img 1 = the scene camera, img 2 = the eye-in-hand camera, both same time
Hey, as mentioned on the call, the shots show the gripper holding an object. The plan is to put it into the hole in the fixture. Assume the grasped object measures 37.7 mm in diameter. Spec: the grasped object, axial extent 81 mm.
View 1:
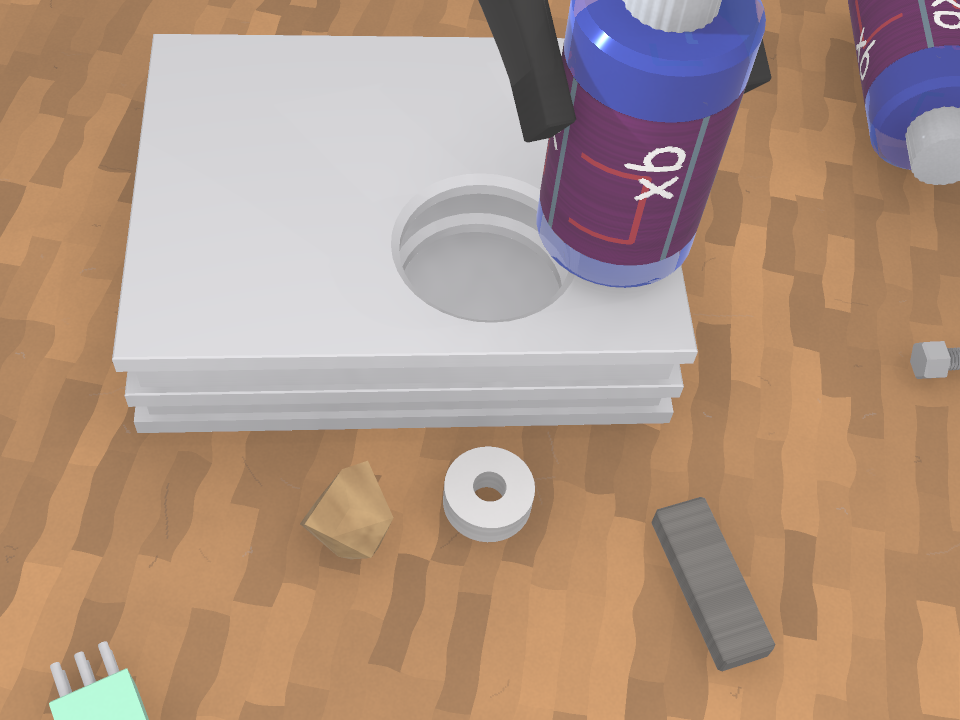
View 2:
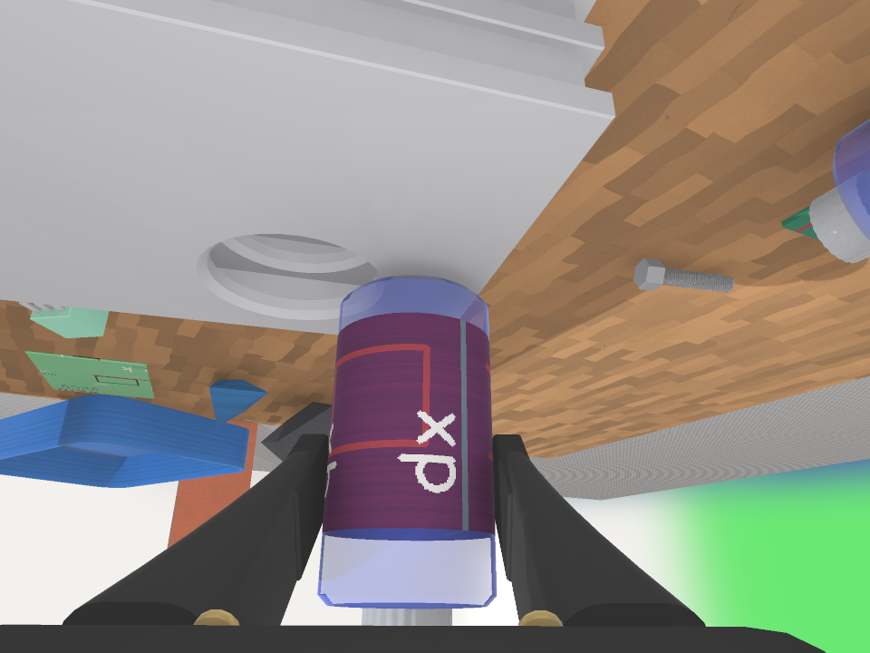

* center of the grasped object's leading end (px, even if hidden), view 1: (613, 229)
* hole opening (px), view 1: (485, 244)
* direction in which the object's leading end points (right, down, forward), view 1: [-0.06, 0.54, 0.84]
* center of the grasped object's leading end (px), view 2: (414, 306)
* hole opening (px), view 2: (293, 283)
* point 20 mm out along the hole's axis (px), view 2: (284, 358)
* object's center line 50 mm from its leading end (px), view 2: (409, 509)
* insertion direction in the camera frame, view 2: [0.00, -0.92, 0.40]
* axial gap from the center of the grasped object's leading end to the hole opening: 3 mm
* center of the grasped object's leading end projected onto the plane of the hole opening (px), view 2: (414, 294)
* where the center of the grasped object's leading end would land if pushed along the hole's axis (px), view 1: (611, 238)

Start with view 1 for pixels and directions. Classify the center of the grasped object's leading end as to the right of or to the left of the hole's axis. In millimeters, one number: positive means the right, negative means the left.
29

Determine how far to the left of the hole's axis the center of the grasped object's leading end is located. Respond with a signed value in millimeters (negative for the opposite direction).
-29

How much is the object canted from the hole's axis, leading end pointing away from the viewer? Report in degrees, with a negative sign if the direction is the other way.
0

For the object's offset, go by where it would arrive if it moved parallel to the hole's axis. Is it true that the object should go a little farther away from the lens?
No

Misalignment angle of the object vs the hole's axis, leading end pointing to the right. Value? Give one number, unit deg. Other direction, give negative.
0

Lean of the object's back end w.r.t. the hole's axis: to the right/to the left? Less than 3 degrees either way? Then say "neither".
neither

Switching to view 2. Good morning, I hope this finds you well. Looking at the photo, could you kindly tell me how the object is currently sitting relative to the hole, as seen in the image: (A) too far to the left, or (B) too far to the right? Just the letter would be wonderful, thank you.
B

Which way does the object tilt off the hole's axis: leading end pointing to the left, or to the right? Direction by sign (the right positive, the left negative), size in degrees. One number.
0
